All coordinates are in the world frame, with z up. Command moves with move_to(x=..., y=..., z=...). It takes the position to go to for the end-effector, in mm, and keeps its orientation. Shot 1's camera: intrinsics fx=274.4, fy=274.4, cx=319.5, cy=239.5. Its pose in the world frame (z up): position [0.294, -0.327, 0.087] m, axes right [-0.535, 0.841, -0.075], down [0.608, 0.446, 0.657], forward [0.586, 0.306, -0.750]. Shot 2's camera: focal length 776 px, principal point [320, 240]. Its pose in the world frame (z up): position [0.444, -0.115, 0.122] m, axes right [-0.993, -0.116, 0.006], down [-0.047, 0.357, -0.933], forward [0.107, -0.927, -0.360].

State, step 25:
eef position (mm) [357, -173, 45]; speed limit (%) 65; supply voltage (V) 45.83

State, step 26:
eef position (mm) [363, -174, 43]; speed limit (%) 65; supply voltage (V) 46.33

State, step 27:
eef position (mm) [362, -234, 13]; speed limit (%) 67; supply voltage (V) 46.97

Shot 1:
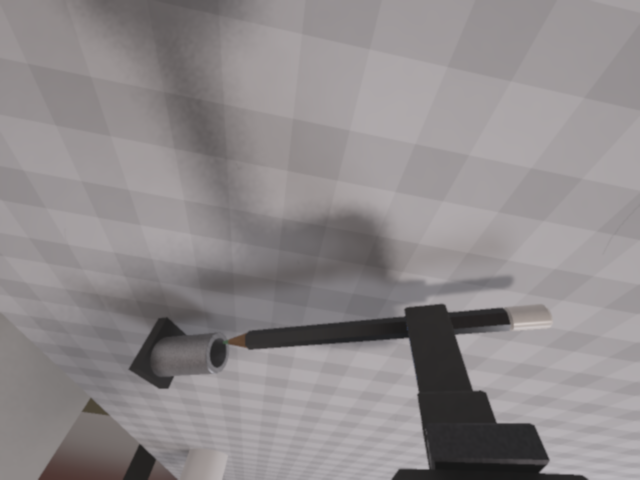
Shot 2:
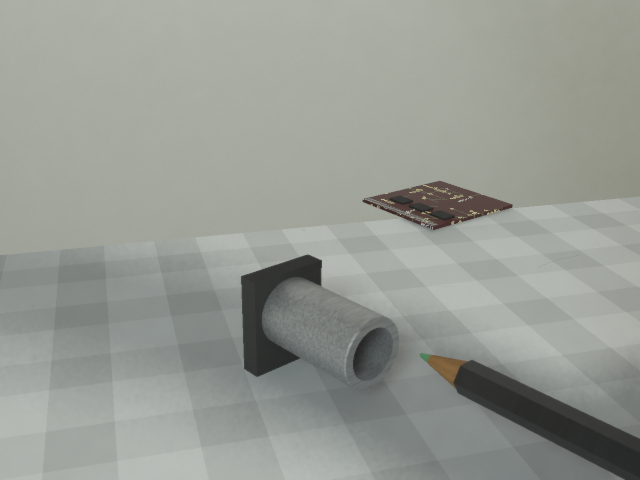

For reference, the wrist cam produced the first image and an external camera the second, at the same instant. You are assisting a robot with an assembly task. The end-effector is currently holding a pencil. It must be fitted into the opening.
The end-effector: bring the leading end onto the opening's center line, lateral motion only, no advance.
move_to(x=368, y=-227, z=13)
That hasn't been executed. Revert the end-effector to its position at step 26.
move_to(x=363, y=-174, z=43)
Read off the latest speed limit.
67%
